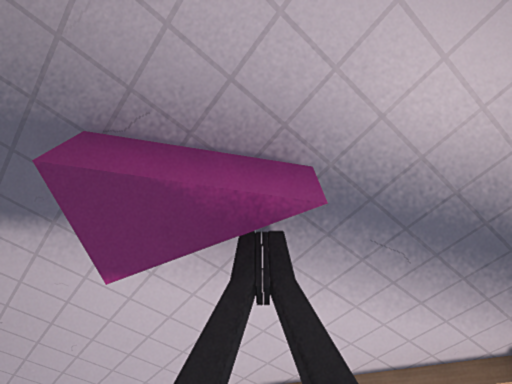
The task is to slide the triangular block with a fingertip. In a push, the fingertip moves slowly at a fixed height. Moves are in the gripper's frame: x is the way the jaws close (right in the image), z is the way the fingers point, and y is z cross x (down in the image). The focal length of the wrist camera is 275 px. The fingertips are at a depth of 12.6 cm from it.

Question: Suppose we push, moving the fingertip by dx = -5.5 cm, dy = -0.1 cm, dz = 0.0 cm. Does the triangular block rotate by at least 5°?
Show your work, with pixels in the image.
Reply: The push goes from (261, 239) to (141, 240).
In the image, it goes mostly left.
The center of mass is at (166, 200). Projected to the push's height, it's at (170, 192).
The push's line passes below the center of mass.
Pushing left, below the center of mass, turns it clockwise.
Answer: Yes
